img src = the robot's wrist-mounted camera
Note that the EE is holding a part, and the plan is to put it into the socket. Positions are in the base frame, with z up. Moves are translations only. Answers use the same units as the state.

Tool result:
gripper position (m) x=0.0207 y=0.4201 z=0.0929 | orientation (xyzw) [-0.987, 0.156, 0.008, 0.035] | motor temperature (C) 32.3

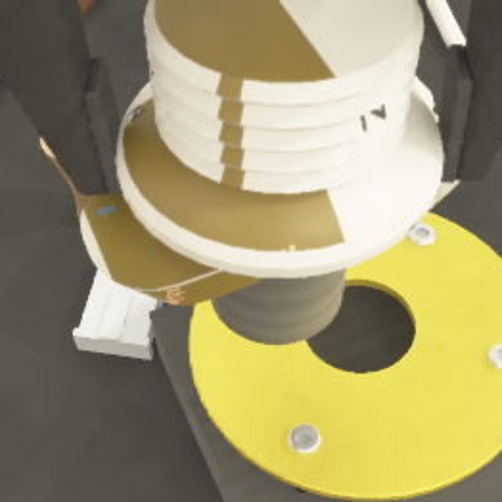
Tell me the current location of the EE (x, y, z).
x=0.0207 y=0.4201 z=0.0929
